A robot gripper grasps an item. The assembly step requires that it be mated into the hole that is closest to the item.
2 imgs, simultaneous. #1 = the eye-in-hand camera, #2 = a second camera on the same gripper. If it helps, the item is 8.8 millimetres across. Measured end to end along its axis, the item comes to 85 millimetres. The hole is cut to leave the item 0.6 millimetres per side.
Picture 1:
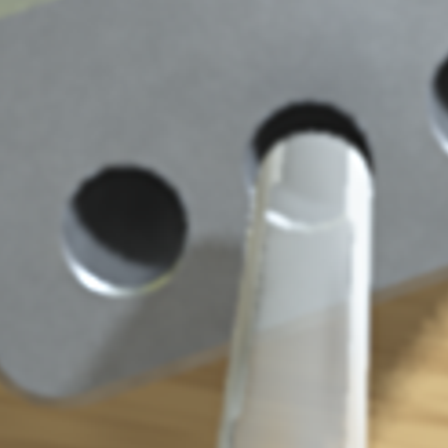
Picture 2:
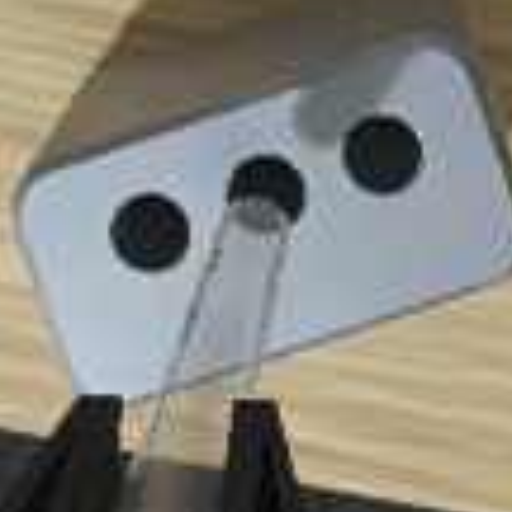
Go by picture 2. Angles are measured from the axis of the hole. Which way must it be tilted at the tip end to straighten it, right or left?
left
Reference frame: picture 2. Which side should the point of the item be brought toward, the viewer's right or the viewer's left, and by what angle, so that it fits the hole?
The viewer's left, 2°
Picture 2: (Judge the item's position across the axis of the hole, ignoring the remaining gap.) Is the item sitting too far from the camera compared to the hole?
Yes
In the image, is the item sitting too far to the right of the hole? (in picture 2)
No
